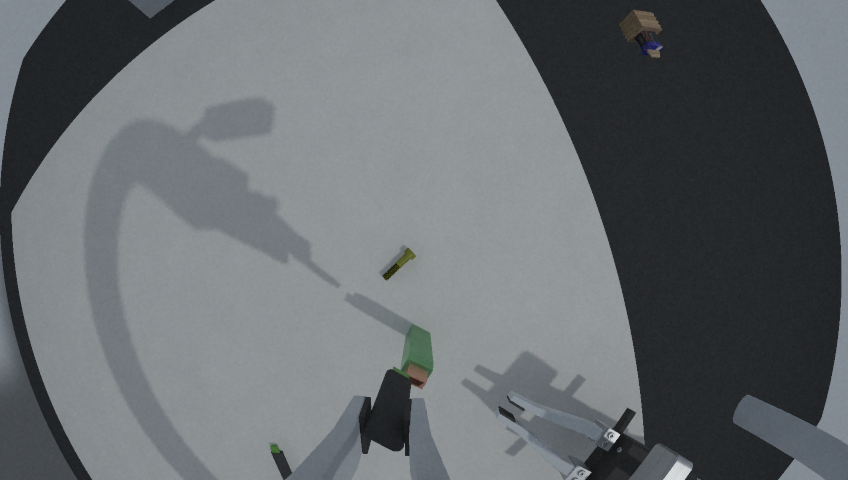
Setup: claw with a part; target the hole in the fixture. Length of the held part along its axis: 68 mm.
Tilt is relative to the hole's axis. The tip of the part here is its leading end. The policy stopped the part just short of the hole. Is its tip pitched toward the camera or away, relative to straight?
Its tip is pitched away from the camera.
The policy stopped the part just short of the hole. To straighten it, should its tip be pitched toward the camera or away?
Its tip should be pitched toward the camera.
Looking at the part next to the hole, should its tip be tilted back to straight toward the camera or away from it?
Its tip should be tilted back toward the camera.
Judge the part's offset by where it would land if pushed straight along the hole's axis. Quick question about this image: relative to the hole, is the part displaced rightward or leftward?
It's displaced leftward.
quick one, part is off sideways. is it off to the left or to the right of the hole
to the left
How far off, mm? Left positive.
9 mm
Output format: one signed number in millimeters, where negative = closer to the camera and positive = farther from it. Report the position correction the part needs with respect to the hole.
9
